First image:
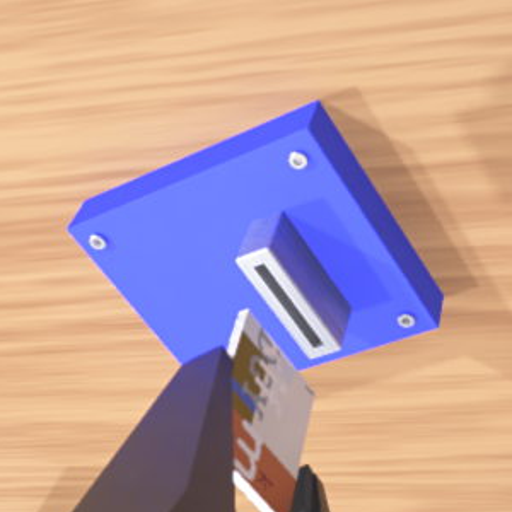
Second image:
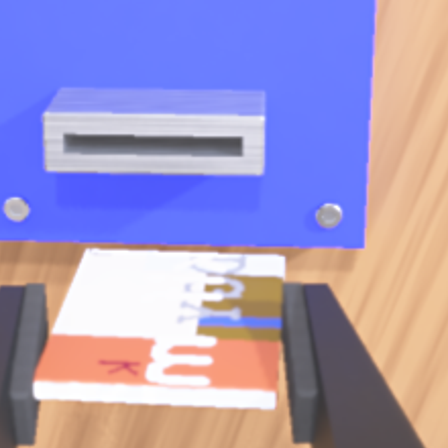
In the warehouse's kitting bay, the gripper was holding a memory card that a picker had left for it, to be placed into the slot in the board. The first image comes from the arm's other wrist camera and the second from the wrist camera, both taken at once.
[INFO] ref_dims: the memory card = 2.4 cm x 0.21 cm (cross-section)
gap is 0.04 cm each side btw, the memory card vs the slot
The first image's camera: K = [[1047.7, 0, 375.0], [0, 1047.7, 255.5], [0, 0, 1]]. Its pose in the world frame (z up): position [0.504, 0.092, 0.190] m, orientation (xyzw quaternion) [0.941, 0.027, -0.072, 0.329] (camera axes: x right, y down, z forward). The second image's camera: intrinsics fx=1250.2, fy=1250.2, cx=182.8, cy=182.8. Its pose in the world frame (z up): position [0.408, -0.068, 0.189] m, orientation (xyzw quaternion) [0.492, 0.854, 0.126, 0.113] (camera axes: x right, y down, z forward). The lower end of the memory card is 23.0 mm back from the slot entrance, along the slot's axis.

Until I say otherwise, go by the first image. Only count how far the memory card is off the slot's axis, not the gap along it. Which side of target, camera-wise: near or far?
Near.
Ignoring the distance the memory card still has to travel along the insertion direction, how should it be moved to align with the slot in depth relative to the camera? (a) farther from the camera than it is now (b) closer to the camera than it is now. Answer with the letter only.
a
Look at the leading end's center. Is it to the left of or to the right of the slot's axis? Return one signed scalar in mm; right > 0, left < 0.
1
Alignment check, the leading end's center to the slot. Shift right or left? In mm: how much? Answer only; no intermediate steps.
left, 1 mm
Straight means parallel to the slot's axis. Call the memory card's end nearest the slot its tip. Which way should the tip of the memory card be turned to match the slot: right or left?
Right
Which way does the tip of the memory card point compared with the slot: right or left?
Left
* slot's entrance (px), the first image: [289, 307]
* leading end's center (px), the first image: [278, 352]
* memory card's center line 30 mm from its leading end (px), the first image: [245, 476]
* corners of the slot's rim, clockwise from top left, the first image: [252, 267], [264, 262], [324, 345], [313, 348]
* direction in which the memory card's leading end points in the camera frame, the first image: [0.11, -0.62, 0.77]
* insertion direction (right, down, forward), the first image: [0.15, -0.62, 0.77]
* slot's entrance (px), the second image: [152, 145]
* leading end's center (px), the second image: [185, 260]
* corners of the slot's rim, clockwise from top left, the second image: [62, 133], [243, 136], [243, 157], [63, 153]
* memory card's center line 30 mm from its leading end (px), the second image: [156, 384]
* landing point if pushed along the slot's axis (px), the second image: [196, 196]
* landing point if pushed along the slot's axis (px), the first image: [303, 277]
